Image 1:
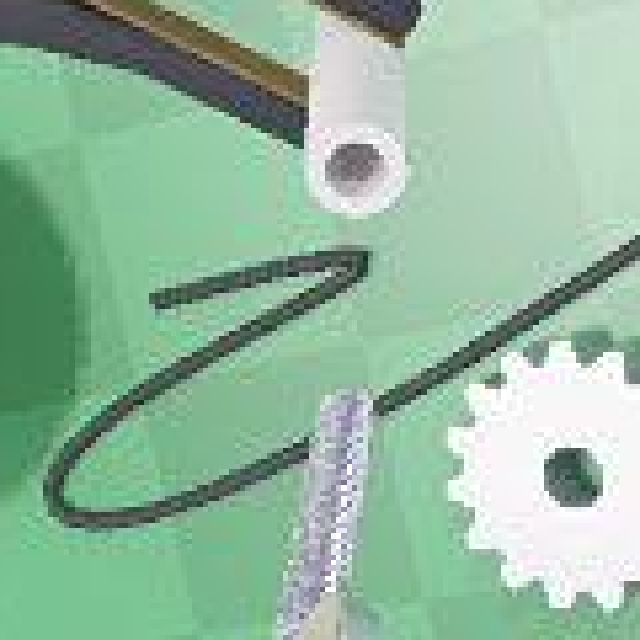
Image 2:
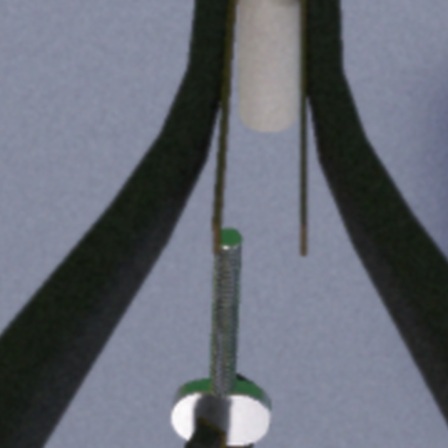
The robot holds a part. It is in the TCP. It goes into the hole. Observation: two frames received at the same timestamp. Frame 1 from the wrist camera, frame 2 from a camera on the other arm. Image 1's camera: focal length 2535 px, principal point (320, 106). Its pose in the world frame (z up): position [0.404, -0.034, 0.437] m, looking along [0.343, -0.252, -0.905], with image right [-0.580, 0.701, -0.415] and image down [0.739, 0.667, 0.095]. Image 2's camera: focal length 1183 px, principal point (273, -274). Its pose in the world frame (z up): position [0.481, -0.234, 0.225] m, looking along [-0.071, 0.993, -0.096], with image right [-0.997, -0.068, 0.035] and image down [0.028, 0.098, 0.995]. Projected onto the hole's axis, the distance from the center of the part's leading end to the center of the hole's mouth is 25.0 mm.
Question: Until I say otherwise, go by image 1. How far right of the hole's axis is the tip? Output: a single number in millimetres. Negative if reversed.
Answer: -0.3
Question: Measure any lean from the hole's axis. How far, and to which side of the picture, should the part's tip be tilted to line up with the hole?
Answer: 5° to the left
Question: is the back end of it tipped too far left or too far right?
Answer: left
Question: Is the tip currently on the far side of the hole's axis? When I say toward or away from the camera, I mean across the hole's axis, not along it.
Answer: yes
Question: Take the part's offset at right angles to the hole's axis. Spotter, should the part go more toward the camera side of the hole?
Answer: Yes
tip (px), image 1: (347, 410)
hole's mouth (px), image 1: (356, 170)
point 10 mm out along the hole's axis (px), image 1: (355, 229)
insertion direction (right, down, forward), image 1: [0.02, -0.41, 0.91]
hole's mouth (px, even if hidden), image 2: (268, 110)
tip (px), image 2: (228, 236)
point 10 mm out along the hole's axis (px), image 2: (268, 170)
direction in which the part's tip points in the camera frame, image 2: [0.04, -0.94, -0.33]
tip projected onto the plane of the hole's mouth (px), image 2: (226, 95)
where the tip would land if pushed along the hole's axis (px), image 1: (351, 244)
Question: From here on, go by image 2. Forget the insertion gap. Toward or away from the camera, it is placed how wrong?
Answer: Too far away from the camera
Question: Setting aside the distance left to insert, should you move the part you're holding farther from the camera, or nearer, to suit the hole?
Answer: Nearer
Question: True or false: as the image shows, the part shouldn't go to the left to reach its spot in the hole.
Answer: True
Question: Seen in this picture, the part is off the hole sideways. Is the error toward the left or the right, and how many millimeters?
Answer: Toward the left, 5.5 mm
